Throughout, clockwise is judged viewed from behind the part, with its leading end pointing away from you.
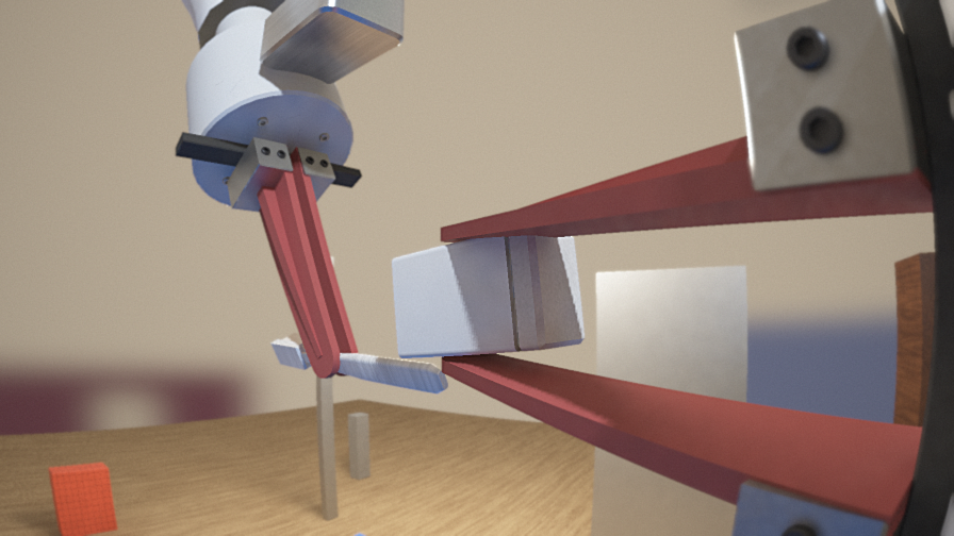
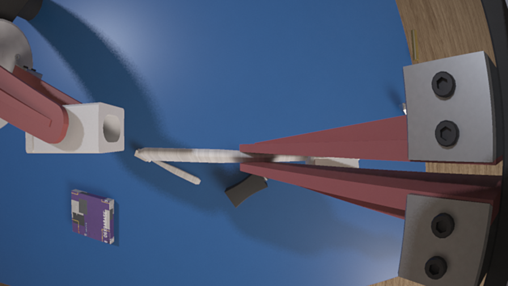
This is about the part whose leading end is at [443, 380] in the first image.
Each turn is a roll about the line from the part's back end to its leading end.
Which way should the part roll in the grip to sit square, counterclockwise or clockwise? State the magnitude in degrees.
25° counterclockwise
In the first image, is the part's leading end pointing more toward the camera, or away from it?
Toward
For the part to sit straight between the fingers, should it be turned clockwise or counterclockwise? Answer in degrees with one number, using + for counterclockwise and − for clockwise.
25
